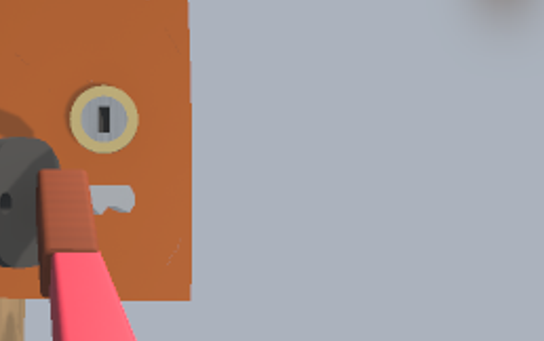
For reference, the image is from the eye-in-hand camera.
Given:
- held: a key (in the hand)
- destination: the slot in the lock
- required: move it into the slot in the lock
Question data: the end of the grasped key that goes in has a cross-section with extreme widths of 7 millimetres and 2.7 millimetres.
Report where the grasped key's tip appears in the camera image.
[130, 199]

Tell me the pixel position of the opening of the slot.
[103, 119]

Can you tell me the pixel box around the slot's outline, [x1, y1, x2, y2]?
[98, 105, 109, 132]

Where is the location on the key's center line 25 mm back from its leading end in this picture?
[77, 201]

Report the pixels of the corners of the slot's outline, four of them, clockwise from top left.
[98, 105], [109, 105], [109, 132], [98, 132]

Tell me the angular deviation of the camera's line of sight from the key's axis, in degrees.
27

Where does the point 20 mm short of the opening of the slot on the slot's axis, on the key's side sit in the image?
[100, 109]

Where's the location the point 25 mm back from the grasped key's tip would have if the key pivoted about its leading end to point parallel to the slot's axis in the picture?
[128, 196]

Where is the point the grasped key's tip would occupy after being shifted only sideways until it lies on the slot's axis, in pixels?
[99, 105]

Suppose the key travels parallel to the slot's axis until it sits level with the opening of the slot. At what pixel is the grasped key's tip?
[131, 202]

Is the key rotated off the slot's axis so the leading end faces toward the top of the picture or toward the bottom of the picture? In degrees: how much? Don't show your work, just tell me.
2° up

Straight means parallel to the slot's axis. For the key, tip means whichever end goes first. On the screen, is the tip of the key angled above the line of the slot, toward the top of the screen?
Yes

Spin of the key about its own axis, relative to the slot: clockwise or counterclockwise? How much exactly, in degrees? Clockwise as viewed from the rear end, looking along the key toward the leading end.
1° clockwise

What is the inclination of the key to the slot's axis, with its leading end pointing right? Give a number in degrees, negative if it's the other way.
27

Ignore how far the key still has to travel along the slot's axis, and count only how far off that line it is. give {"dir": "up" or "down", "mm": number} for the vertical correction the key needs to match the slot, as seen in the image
{"dir": "up", "mm": 23.3}

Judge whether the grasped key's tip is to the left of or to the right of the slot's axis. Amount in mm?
7.4 mm right

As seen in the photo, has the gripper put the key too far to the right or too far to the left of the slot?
It has put it too far to the right.
